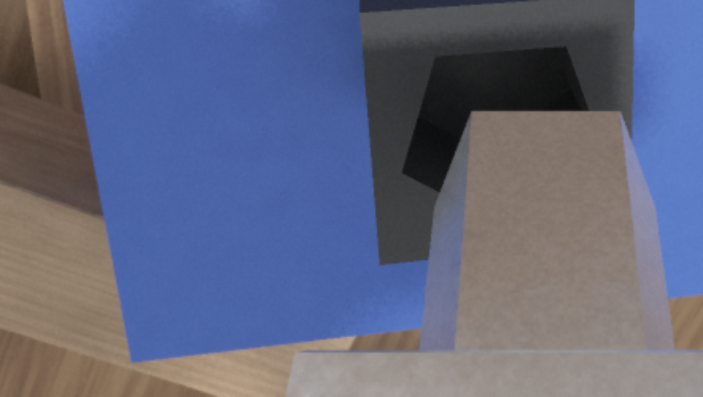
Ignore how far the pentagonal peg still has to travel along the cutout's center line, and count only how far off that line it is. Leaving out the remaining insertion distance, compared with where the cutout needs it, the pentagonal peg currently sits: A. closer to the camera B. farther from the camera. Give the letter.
B

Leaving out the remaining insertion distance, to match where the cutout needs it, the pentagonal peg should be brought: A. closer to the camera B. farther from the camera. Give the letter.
A

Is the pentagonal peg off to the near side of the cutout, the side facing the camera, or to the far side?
far

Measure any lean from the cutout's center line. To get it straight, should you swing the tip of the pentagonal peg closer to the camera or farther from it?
farther

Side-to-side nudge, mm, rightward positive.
-3 mm

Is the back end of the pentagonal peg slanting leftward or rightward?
It slants leftward.
